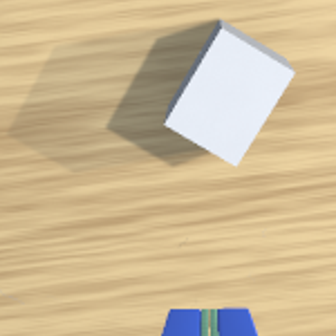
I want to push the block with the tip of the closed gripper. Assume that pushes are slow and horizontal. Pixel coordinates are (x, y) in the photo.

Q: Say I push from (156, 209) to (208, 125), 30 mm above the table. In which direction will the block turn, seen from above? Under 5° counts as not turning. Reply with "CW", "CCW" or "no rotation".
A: no rotation
